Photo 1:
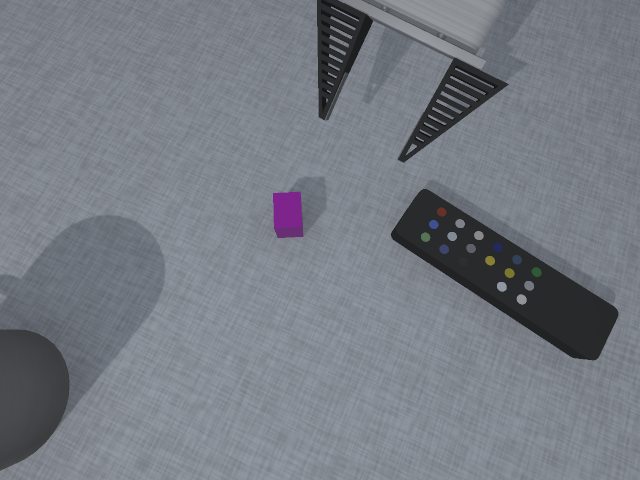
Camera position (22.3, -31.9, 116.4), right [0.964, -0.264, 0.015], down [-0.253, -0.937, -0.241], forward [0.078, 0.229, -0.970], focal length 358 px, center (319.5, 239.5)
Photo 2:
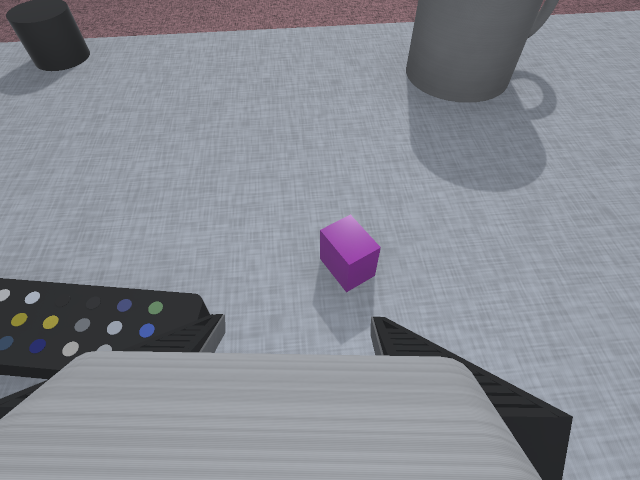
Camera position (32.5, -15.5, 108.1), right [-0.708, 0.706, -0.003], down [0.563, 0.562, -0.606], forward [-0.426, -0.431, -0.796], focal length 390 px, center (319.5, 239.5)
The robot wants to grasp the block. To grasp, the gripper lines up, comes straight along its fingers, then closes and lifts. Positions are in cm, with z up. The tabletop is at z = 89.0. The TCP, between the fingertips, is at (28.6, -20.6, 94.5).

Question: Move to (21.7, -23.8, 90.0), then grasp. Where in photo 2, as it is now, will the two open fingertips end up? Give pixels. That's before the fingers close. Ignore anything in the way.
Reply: (303, 242) and (398, 243)

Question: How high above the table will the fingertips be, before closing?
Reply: 1.0 cm

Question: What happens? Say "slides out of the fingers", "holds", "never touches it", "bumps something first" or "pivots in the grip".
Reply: holds
